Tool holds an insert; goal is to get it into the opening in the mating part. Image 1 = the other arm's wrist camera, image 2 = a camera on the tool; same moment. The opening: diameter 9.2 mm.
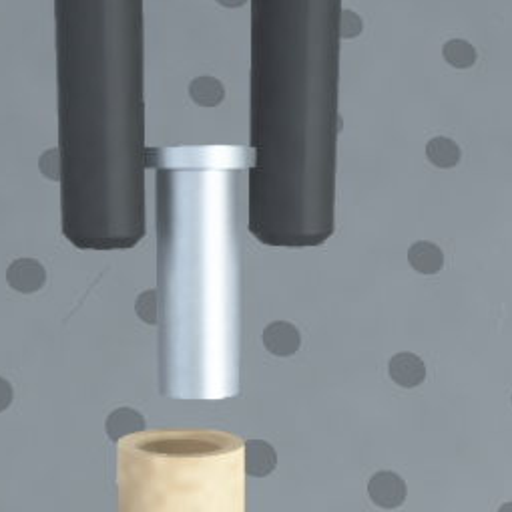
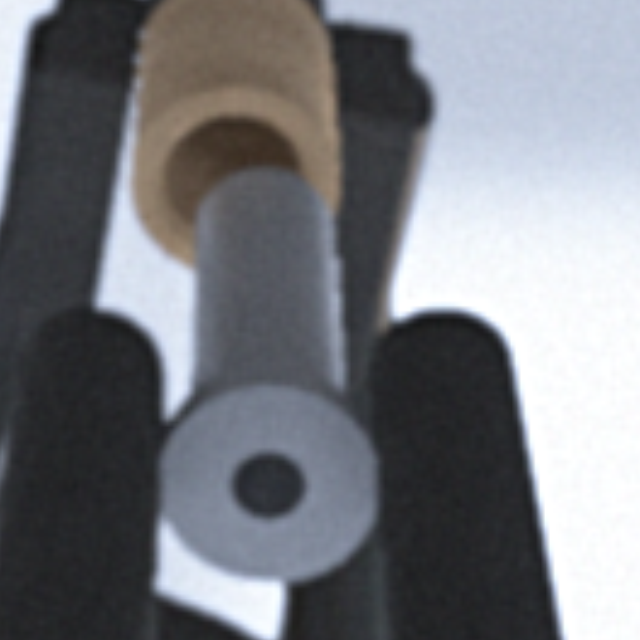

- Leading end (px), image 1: [198, 391]
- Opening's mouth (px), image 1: [180, 442]
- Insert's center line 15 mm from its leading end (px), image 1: [198, 248]
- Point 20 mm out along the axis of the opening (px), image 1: [179, 253]
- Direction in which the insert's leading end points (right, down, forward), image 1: [0.00, 0.96, 0.28]
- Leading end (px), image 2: [264, 231]
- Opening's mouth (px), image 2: [234, 184]
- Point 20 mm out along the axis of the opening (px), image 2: [232, 370]
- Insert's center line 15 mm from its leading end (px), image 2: [266, 372]
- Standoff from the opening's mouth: 5 mm
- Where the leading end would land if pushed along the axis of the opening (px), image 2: [264, 185]
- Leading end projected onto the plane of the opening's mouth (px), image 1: [198, 441]

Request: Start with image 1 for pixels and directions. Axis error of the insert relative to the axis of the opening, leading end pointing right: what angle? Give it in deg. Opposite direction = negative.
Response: 0

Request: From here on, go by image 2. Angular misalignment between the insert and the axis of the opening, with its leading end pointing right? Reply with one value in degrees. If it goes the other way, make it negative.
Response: 0
